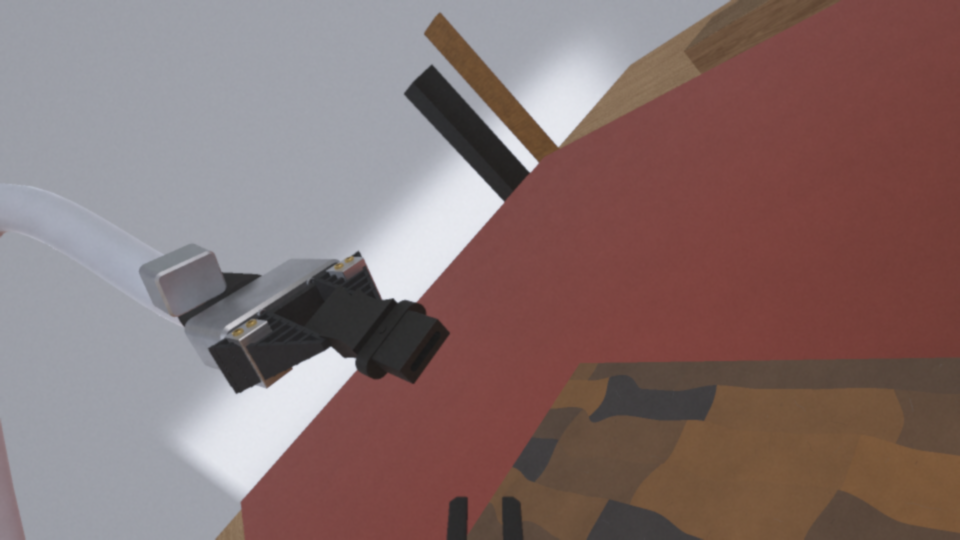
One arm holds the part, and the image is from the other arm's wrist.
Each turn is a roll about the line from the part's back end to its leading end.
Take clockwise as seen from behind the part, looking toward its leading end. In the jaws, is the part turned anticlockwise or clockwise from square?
clockwise
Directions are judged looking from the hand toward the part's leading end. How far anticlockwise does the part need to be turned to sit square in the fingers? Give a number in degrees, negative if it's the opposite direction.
20.0
